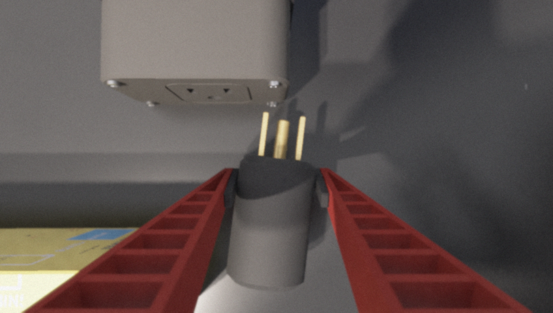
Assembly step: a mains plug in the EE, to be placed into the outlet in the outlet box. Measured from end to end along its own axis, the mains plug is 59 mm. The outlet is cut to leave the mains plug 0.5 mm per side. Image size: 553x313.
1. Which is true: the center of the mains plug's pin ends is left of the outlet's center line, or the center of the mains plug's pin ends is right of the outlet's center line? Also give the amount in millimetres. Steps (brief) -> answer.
Tip at (284, 118), outlet at (212, 94)
Gap along the axis ≈ 8.9 mm
Pushed straight in, it lands at (284, 94)
Its miss has a component of 71.5 px right
Scale that way ≈ 2.73 px/mm
Offset = 71.5 / 2.73 = 26.2 mm
Answer: right, 26.2 mm

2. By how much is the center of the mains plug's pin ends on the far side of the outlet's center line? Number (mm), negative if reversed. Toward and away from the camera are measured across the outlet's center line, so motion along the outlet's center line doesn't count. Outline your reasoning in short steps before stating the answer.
Tip at (284, 118), outlet at (212, 94)
Gap along the axis ≈ 8.9 mm
Pushed straight in, it lands at (284, 94)
Its miss has a component of 1.6 px closer to the camera
Scale that way ≈ 0.61 px/mm
Offset = 1.6 / 0.61 = 2.6 mm
Answer: -2.6

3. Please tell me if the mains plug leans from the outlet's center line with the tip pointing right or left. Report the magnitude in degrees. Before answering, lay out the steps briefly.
Tip at (284, 118)
50 mm back along its center line: (267, 255)
If it were straight, that would be at (284, 255)
The difference has a component of 16.6 px left
At about 2.77 px/mm, that's 16.6 / 2.77 = 6.0 mm
Its rear end leans asin(6.0 / 50) = 7° that way, so its tip points right
Answer: right, 7°
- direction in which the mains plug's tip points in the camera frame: [0.12, -0.99, 0.05]
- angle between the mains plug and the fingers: 71°
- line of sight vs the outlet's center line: 78°
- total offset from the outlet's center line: 26.4 mm
